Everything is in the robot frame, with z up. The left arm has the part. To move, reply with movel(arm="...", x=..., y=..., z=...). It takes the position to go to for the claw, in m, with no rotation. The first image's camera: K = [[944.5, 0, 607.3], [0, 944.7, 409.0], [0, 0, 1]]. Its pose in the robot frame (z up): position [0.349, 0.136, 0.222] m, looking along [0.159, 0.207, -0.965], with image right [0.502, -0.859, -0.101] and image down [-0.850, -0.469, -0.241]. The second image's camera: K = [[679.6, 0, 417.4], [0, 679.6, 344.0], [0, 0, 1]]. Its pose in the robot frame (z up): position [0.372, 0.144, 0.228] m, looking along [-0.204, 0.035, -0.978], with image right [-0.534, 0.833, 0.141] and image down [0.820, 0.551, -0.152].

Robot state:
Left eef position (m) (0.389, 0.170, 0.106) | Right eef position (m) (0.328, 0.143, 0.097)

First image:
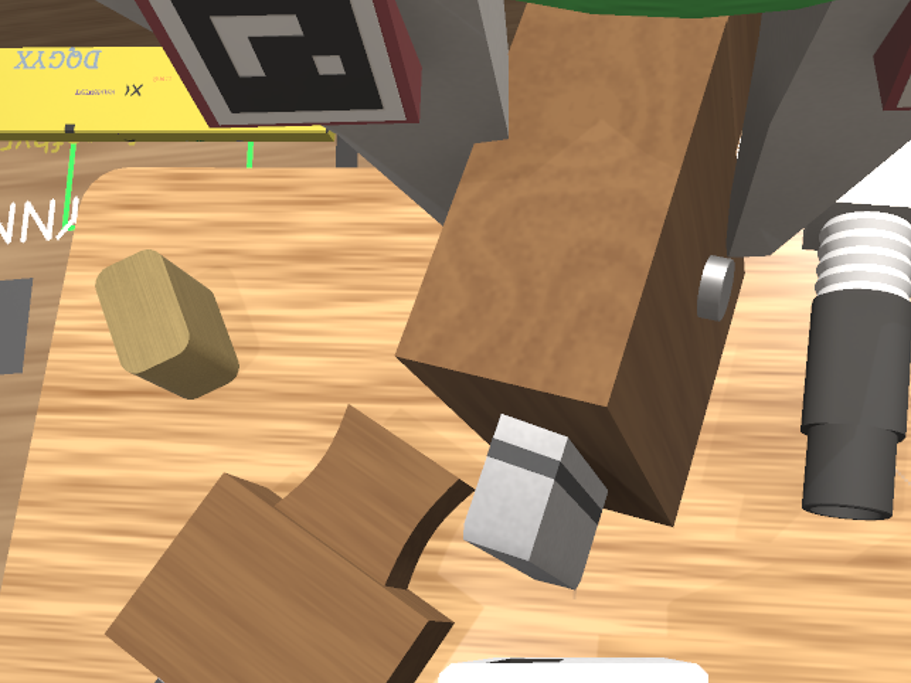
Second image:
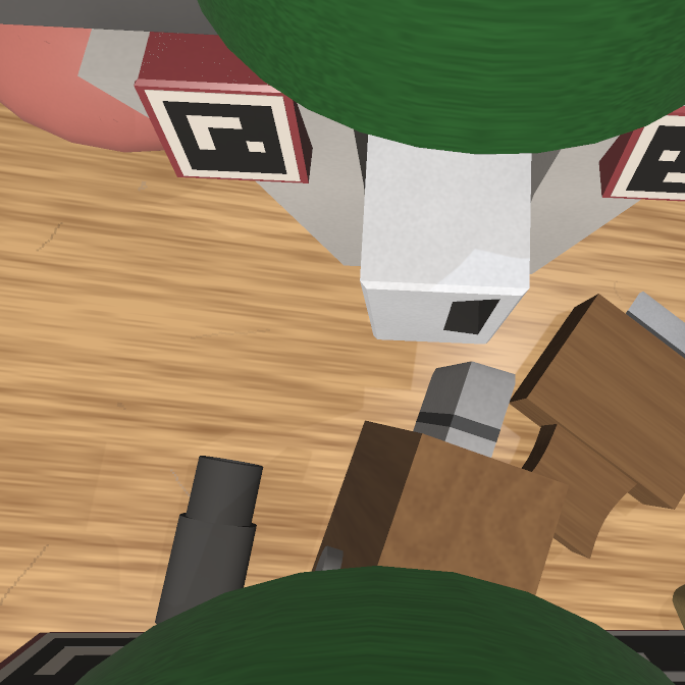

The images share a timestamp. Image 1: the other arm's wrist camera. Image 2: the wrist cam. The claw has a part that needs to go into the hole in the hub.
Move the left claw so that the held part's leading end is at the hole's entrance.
movel(arm="left", x=0.380, y=0.165, z=0.102)
